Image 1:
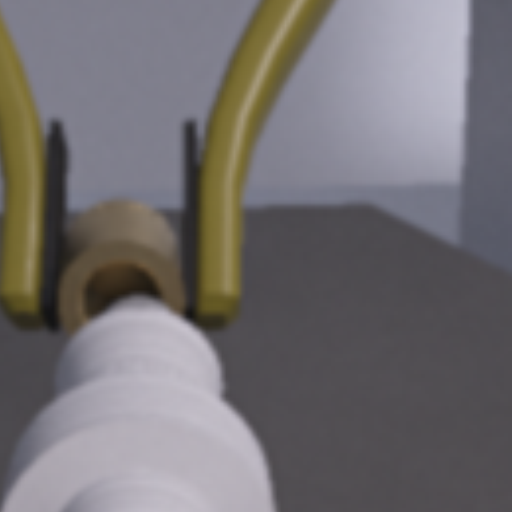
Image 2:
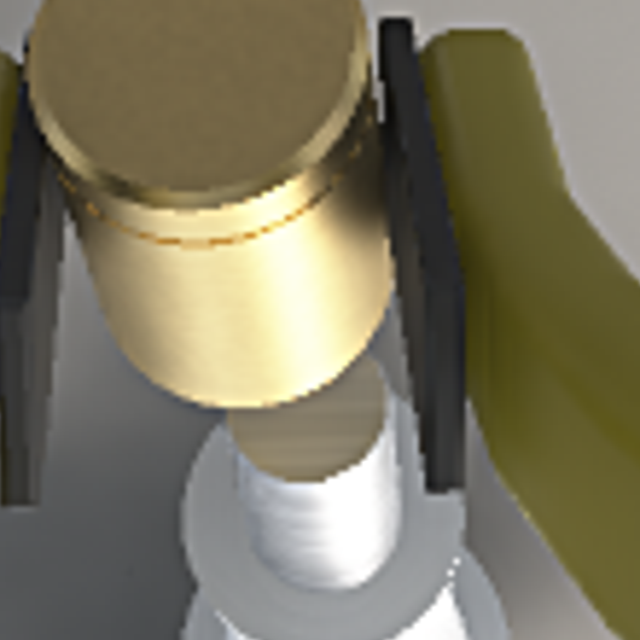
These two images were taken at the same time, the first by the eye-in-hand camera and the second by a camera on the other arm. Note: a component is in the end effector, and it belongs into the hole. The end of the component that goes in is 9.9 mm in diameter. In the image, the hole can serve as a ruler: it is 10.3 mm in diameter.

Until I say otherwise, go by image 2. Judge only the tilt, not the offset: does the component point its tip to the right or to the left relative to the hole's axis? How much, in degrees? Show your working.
Tip at (306, 403)
30 mm back along its center line: (332, 572)
If it were straight, that would be at (341, 572)
The difference has a component of 8.8 px to the left
At about 14.91 px/mm, that's 8.8 / 14.91 = 0.6 mm
Its rear end leans asin(0.6 / 30) = 1° that way, so its tip points to the right
Answer: right, 1°
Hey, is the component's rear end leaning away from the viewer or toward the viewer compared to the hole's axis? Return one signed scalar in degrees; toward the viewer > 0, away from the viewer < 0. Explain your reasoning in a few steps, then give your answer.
Tip at (306, 403)
30 mm back along its center line: (332, 572)
If it were straight, that would be at (341, 572)
The difference has a component of 2.1 px away from the viewer
At about 15.14 px/mm, that's 2.1 / 15.14 = 0.1 mm
Its rear end leans asin(0.1 / 30) = 0° that way
Answer: 0
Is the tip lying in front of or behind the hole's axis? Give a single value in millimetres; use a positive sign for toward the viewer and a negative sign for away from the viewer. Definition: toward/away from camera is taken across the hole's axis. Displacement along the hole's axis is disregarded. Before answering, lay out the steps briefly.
Image 2: tip at (306, 403), hole at (244, 259)
Image 1: tip at (138, 336), hole at (121, 301)
Let g be the gap along the axis, d the offset away from image 2's camera, and s the offset to the right in image 2
s ≈ 1.7 mm
In image 2 it looks 8.7 mm out along the axis: 0.42 g - 0.91 d + 0.01 s = 8.7
In image 1 it looks 4.2 mm out along the axis: 0.28 g + 0.95 d + 0.17 s = 4.2
Solving: g = 18.1 mm, d = -1.2 mm
Answer: 1.2
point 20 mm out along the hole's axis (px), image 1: (123, 349)
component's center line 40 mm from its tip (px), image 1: (138, 460)
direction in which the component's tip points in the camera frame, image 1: [-0.05, -0.24, 0.97]
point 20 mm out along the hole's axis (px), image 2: (276, 401)
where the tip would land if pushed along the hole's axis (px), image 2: (280, 273)
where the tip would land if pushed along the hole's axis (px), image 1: (135, 294)
